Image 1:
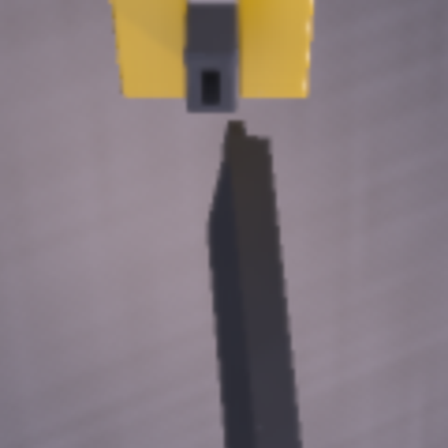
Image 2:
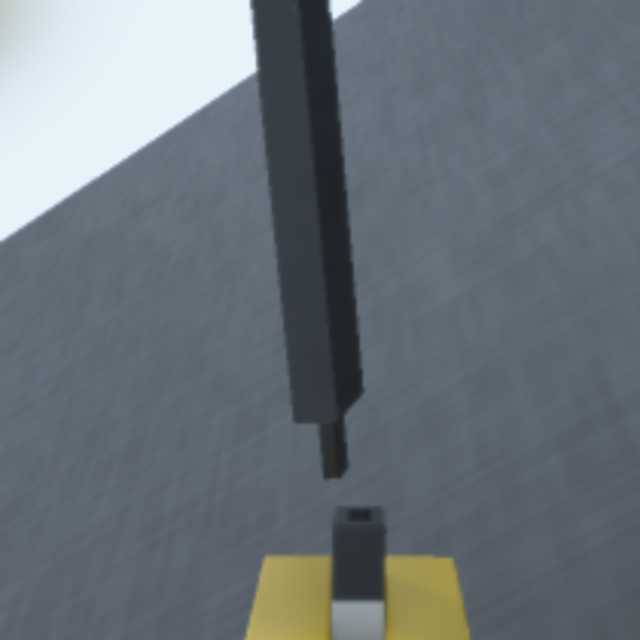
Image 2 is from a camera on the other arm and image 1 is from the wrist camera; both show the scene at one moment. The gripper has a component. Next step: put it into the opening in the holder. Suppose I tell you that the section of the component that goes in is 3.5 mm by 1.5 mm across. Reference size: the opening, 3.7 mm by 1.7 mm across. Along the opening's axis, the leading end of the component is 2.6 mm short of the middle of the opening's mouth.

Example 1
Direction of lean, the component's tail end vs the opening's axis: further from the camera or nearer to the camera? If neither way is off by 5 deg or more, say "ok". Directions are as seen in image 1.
ok
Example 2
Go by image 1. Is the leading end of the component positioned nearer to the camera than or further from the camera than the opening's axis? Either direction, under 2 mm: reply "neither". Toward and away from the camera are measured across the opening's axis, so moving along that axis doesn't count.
further
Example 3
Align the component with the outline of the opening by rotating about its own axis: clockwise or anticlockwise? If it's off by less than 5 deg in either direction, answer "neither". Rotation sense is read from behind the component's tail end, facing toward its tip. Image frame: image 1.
anticlockwise
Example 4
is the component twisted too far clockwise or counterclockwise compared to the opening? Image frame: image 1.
clockwise
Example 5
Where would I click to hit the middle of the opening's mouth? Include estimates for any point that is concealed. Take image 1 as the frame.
(210, 87)
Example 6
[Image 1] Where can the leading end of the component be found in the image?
(232, 135)
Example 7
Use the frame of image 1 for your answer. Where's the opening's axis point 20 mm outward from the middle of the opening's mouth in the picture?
(201, 274)
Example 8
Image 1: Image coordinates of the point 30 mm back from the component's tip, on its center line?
(259, 424)
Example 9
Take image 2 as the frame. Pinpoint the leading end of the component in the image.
(336, 473)
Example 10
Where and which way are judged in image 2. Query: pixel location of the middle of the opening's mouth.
(359, 514)
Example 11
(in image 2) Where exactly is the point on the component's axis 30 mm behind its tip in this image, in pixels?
(298, 73)
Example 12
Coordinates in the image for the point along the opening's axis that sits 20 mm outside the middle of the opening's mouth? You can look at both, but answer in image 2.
(361, 255)
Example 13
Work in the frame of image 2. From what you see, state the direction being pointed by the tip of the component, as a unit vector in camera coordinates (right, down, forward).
[0.09, 0.91, 0.40]
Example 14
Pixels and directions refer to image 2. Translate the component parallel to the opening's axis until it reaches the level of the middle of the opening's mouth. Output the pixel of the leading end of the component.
(336, 505)
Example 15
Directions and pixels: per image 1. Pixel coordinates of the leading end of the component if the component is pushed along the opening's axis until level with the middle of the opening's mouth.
(233, 112)
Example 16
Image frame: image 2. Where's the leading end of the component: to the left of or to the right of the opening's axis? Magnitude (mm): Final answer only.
left, 2 mm
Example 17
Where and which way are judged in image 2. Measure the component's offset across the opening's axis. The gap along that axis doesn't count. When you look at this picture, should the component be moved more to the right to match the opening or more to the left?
right
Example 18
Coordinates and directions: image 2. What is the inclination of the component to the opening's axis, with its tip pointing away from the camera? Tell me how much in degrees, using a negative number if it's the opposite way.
0
